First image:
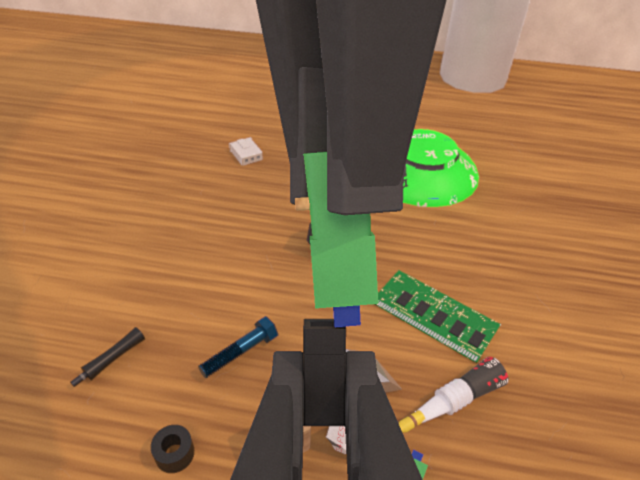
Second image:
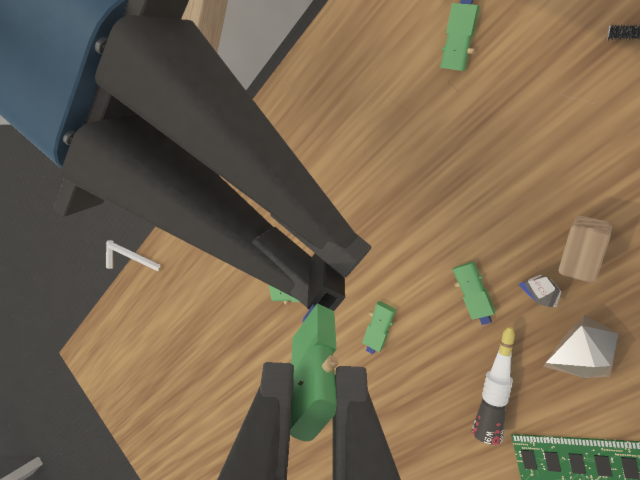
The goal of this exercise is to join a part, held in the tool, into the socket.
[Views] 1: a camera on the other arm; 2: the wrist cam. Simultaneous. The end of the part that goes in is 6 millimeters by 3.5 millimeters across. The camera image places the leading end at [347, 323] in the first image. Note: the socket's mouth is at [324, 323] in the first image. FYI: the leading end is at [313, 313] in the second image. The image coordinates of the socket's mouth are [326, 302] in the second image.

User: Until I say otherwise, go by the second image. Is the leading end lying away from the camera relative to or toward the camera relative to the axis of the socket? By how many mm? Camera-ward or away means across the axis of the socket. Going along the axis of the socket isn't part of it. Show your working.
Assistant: The second image: leading end at [313, 313], socket at [326, 302]
The first image: leading end at [347, 323], socket at [324, 323]
Let g be the gap along the axis, d the offset away from the second image's camera, and s the offset to the right in the second image
s ≈ -3.7 mm
In the second image it looks 3.2 mm out along the axis: 0.65 g + 0.76 d + 0.01 s = 3.2
In the first image it looks 0.0 mm out along the axis: 0.94 g + 0.17 d + 0.28 s = 0.0
Solving: g = 0.4 mm, d = 3.9 mm
Answer: 3.9 mm away
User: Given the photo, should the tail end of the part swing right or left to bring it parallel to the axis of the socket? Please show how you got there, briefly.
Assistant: Leading end at [313, 313]
30 mm back along its center line: [313, 390]
If it were straight, that would be at [309, 396]
The difference has a component of 3.9 px right
At about 4.11 px/mm, that's 3.9 / 4.11 = 0.9 mm
Its tail end leans asin(0.9 / 30) = 2° that way, so its leading end points left
Answer: Left
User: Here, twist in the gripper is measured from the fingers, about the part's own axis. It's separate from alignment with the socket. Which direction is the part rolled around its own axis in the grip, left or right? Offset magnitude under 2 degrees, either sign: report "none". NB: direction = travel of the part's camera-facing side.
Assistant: Right
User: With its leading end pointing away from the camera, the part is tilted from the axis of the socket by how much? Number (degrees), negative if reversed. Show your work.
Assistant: Leading end at [313, 313]
30 mm back along its center line: [313, 390]
If it were straight, that would be at [309, 396]
The difference has a component of 5.2 px toward the camera
At about 2.73 px/mm, that's 5.2 / 2.73 = 1.9 mm
Its tail end leans asin(1.9 / 30) = 4° that way, so its leading end points away from the camera
Answer: 4
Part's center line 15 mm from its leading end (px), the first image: [343, 260]
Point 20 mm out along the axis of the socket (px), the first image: [324, 238]
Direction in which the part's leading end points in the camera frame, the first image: [0.07, 0.98, 0.18]
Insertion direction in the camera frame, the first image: [0.00, 0.98, 0.18]
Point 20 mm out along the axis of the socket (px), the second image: [325, 353]
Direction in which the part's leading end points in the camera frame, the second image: [-0.01, -0.51, 0.86]
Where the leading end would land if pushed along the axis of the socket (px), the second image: [313, 312]
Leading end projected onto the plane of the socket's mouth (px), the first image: [347, 325]
